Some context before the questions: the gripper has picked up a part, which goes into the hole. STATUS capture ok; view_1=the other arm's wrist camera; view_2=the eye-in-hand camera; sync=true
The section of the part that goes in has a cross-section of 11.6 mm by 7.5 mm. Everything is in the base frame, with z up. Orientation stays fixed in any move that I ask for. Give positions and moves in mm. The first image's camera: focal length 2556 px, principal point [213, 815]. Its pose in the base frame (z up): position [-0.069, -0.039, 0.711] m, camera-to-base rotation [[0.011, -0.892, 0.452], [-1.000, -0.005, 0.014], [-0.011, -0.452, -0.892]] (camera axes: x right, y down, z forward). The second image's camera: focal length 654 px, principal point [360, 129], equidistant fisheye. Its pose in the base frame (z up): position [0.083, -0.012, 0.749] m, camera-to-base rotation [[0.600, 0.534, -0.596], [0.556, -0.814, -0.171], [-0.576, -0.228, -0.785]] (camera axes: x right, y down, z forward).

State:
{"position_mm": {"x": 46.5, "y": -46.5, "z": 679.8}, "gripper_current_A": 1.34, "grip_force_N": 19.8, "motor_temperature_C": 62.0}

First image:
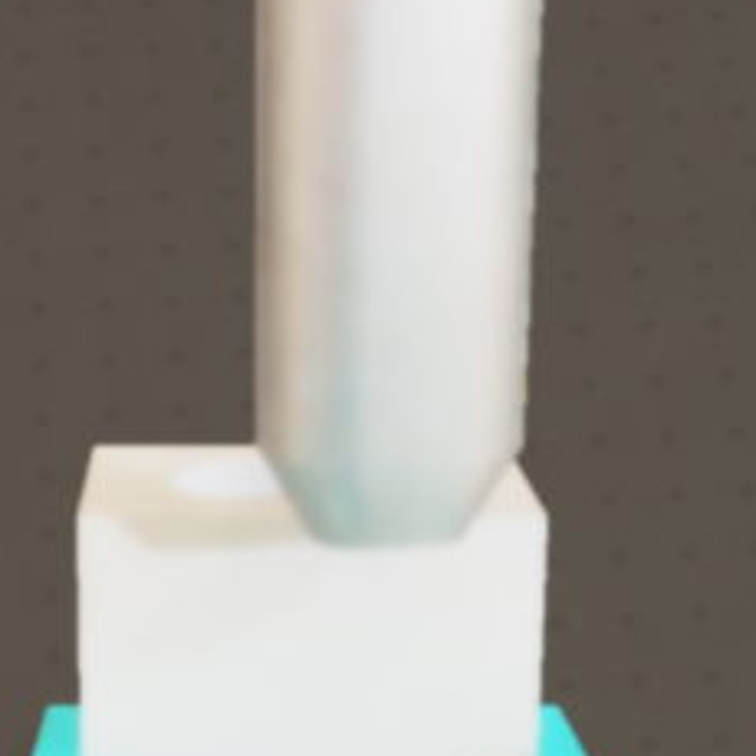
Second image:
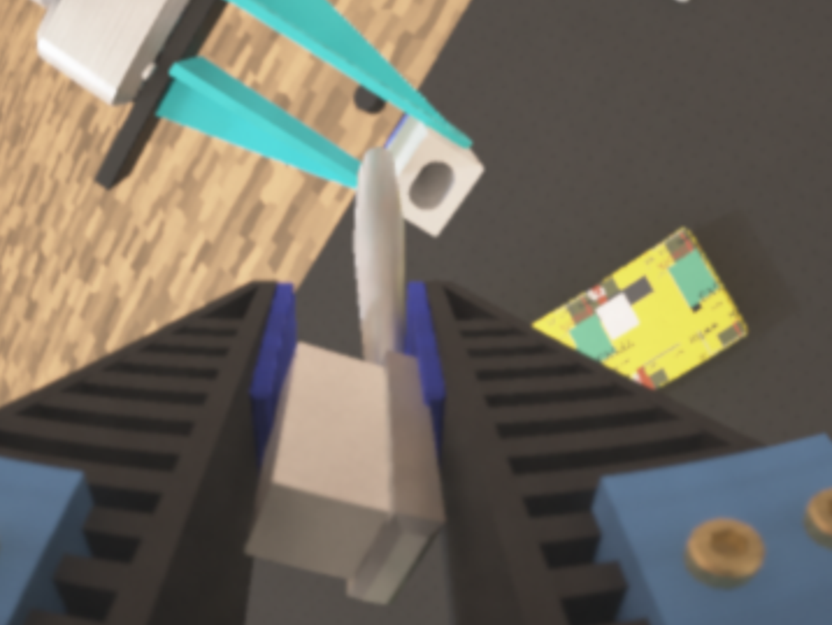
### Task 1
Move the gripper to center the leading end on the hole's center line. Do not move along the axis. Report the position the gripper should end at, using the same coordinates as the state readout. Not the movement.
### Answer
{"x": 57.2, "y": -43.3, "z": 669.3}
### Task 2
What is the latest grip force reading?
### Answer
19.8 N
